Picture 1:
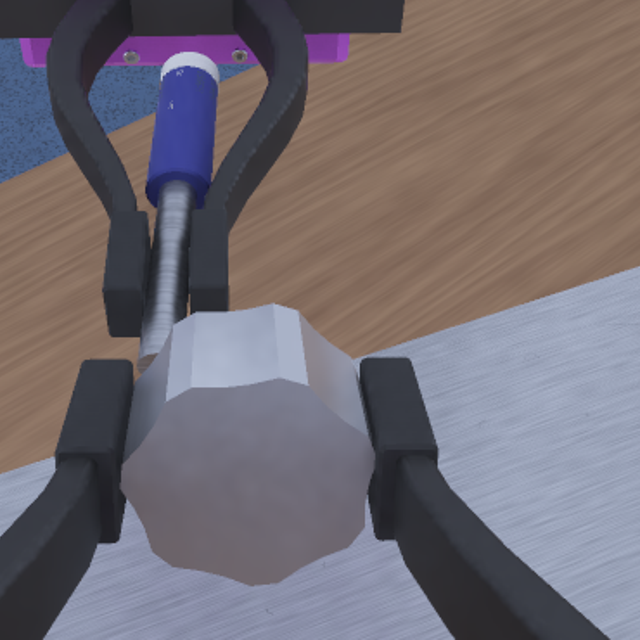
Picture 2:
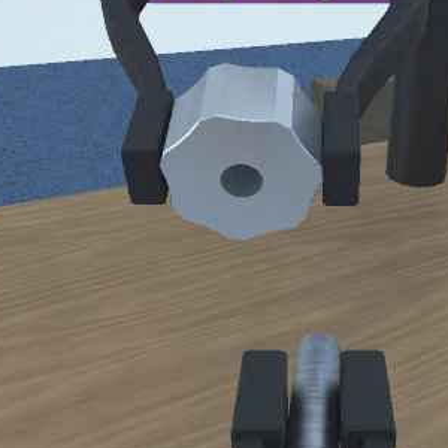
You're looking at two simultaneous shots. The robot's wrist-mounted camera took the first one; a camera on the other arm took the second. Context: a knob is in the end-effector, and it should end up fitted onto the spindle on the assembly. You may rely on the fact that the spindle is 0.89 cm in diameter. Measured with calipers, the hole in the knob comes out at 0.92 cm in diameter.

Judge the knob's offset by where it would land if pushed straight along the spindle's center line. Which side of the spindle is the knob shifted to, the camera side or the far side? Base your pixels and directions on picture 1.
The camera side, 27.6 mm.
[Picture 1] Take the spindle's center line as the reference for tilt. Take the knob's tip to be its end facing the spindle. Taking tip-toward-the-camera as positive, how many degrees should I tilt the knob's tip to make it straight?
20.0 degrees
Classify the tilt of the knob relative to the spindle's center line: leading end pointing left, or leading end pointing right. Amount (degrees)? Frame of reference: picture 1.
Left, 0.6°
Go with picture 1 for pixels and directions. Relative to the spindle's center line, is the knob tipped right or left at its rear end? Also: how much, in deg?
Right, 0.6°
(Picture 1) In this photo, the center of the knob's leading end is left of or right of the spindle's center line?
Right
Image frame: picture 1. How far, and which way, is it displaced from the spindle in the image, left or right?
15.6 mm right
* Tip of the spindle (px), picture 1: (159, 367)
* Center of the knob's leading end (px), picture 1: (247, 400)
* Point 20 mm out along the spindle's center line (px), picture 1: (150, 457)
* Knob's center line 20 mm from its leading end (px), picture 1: (250, 485)
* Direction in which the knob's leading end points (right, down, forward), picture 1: [-0.03, -0.37, 0.93]
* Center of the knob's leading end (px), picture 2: (241, 181)
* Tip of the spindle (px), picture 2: (318, 353)
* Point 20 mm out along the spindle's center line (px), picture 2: (322, 304)
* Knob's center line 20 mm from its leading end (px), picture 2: (247, 127)
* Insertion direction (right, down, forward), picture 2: [-0.04, 0.33, -0.94]
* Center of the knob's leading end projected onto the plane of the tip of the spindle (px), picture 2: (224, 228)
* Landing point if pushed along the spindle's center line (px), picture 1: (249, 276)
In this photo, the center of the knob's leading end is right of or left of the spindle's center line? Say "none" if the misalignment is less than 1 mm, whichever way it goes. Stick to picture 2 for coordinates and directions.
Left
